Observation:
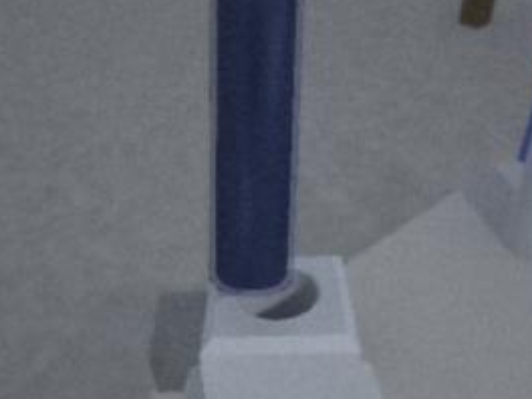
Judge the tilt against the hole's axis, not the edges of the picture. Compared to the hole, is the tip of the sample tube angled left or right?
Left.
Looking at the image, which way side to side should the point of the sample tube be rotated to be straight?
Right
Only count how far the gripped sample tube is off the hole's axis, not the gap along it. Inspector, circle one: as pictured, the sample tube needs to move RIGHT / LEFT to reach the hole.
Right
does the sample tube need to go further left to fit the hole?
no
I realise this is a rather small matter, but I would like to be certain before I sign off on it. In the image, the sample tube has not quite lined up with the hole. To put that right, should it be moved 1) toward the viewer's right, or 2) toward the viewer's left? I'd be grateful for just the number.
1
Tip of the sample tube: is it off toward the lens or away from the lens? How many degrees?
Toward the lens, 17°
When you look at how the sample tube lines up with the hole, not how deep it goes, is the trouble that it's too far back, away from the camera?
No
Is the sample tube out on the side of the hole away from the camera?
No
